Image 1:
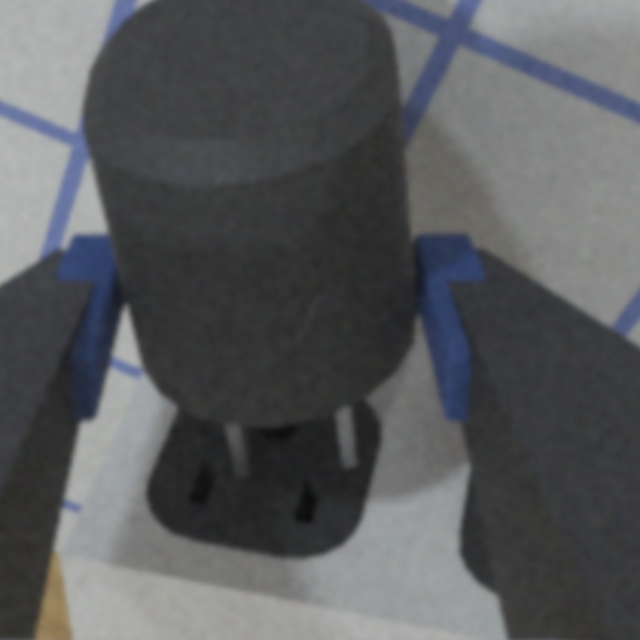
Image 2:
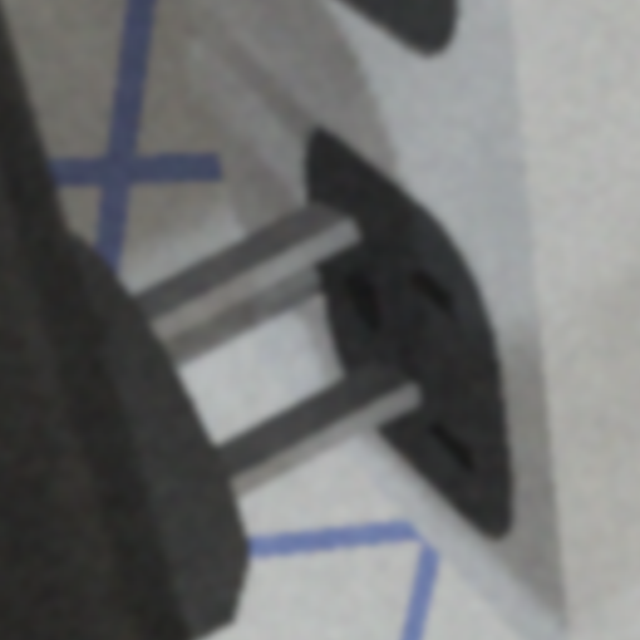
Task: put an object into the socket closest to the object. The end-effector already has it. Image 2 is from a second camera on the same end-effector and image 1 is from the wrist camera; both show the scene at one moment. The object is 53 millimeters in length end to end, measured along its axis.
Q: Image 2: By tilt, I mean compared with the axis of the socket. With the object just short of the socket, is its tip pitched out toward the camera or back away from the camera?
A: Out toward the camera
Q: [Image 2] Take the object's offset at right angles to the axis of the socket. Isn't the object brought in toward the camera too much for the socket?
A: No
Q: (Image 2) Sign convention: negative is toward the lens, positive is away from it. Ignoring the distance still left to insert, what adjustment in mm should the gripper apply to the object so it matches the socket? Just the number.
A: -3
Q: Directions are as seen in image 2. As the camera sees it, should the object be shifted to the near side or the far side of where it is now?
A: the near side
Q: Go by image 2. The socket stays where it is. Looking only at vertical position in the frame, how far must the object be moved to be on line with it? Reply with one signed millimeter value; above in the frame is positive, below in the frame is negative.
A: -5 mm
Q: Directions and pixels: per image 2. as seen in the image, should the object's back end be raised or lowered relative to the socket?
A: it should be raised.
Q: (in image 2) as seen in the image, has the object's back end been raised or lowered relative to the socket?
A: it's been lowered.
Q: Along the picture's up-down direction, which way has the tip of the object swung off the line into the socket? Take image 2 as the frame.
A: Upward
